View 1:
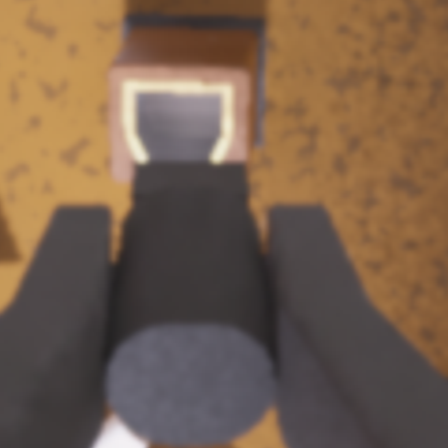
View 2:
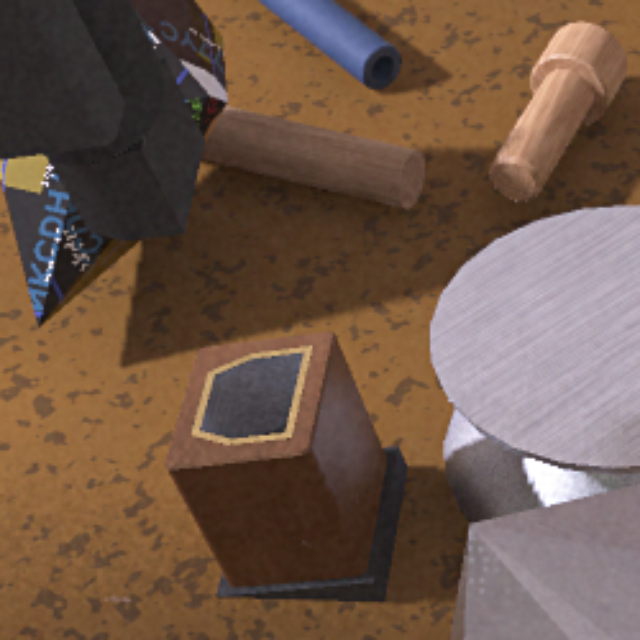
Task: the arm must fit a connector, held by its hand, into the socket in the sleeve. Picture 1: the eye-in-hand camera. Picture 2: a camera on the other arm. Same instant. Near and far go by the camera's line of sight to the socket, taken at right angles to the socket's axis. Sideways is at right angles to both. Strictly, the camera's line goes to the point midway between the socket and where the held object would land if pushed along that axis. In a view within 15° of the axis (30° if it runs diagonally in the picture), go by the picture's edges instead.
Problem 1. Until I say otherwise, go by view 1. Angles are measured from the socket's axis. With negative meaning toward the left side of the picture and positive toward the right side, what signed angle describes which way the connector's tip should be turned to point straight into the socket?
+6°

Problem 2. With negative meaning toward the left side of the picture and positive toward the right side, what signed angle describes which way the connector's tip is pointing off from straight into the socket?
-6°

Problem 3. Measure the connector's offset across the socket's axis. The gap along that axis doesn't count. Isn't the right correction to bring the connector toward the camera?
No

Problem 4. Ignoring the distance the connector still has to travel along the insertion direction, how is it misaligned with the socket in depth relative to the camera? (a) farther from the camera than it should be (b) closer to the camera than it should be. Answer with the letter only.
b

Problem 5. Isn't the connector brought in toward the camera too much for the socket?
Yes

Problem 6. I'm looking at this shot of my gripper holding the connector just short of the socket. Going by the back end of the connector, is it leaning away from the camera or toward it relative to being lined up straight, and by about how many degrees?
Toward the camera, 3°

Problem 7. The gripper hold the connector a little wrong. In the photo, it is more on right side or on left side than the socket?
Right side
